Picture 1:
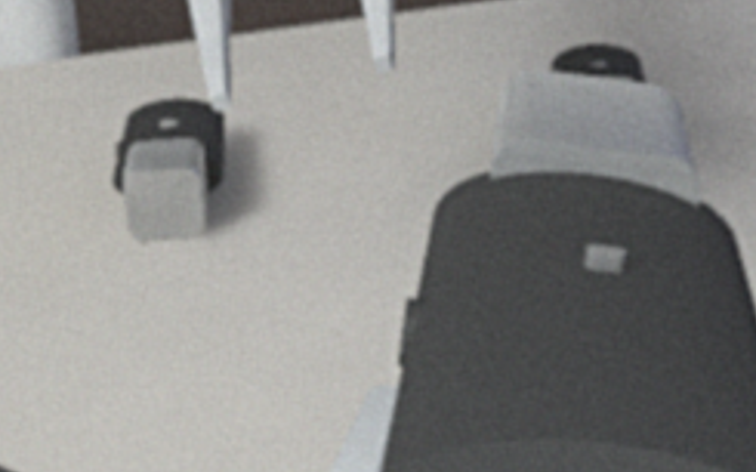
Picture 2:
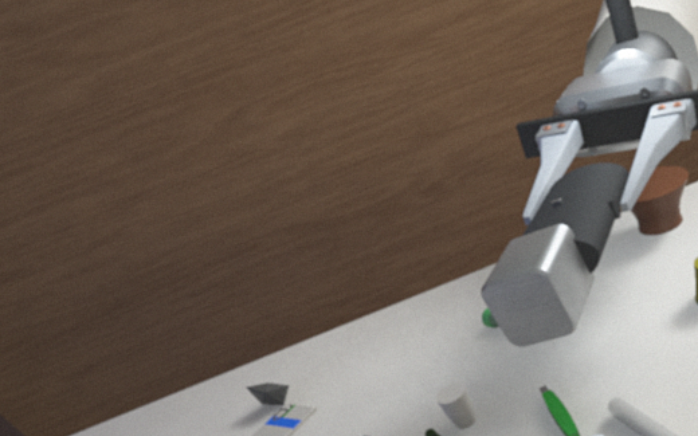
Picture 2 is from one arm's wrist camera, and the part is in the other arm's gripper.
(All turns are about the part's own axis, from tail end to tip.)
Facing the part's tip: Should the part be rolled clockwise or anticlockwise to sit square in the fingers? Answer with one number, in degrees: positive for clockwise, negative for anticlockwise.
+11
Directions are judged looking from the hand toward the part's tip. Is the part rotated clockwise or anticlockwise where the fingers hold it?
clockwise
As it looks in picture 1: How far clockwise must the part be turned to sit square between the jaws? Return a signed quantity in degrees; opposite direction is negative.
-11
